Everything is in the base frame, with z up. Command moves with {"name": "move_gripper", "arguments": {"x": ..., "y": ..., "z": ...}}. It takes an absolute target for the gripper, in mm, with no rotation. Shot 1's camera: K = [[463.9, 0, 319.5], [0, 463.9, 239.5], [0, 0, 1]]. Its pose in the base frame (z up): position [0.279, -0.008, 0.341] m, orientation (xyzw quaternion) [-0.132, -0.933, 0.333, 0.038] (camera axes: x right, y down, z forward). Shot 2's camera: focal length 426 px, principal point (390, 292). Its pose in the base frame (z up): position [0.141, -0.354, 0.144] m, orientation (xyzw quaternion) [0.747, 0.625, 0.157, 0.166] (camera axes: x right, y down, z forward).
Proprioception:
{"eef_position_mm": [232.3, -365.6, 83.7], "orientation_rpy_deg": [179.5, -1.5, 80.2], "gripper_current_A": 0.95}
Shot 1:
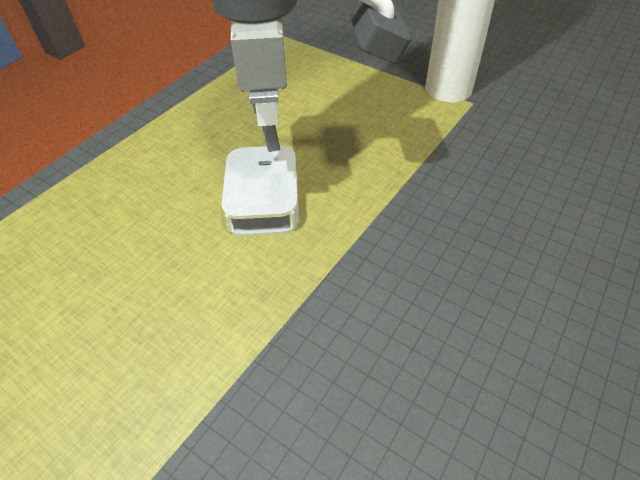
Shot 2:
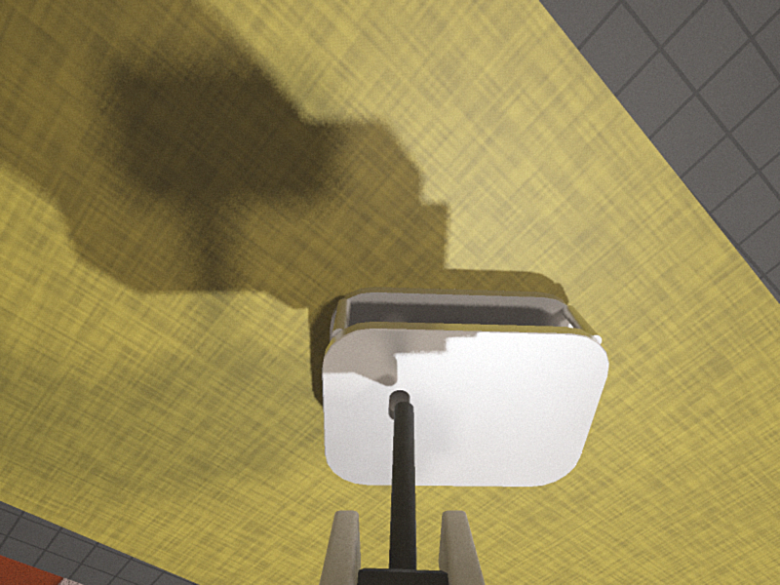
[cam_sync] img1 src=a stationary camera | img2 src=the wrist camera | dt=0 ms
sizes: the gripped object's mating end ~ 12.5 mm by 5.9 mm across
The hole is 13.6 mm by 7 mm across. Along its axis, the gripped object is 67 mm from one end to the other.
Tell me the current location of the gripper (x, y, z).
[232.3, -365.6, 83.7]
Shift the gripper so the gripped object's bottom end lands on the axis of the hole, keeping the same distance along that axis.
{"name": "move_gripper", "arguments": {"x": 242.5, "y": -368.0, "z": 83.7}}
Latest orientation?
[179.5, -1.5, 80.2]
